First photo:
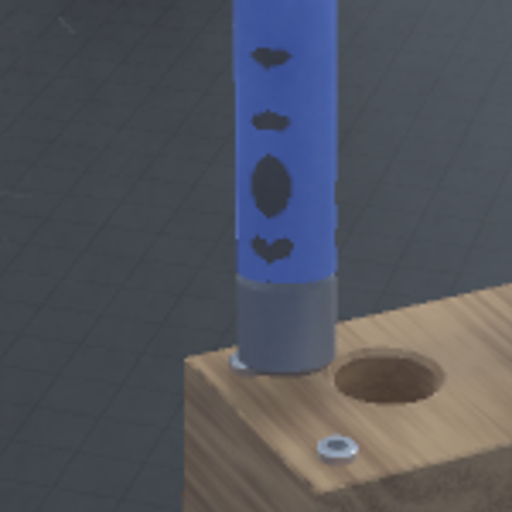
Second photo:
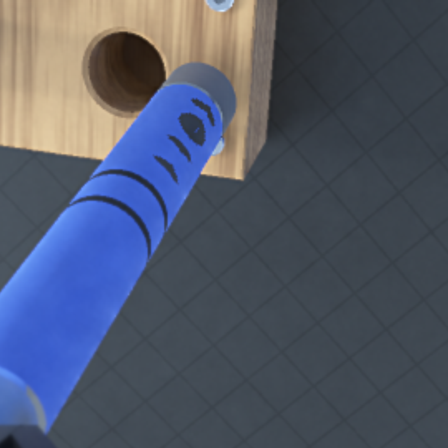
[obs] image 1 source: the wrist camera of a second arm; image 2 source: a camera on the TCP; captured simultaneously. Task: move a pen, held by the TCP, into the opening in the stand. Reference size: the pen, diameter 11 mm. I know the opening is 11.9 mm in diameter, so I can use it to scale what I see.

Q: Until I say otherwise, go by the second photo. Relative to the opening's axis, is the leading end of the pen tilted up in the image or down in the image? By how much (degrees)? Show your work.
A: Leading end at (202, 96)
50 mm back along its center line: (106, 237)
If it were straight, that would be at (132, 169)
The difference has a component of 70.2 px down in the image
At about 8.66 px/mm, that's 70.2 / 8.66 = 8.1 mm
Its back end leans asin(8.1 / 50) = 9° that way, so its leading end points up in the image
Answer: Up, 9°
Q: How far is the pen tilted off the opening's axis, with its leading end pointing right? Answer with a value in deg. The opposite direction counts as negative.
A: 5
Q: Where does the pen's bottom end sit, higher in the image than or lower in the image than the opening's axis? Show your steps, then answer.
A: Leading end at (202, 96), opening at (126, 73)
Gap along the axis ≈ 3.8 mm
Pushed straight in, it lands at (205, 92)
Its miss has a component of 19.5 px down in the image
Scale that way ≈ 6.83 px/mm
Offset = 19.5 / 6.83 = 2.9 mm
Answer: Lower
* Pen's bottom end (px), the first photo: (286, 364)
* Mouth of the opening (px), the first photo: (386, 375)
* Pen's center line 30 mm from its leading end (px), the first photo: (285, 103)
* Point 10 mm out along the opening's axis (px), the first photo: (390, 297)
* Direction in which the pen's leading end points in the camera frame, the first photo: [0.05, 0.94, 0.33]
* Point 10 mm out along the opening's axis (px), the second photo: (111, 83)
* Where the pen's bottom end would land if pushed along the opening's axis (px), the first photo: (285, 393)
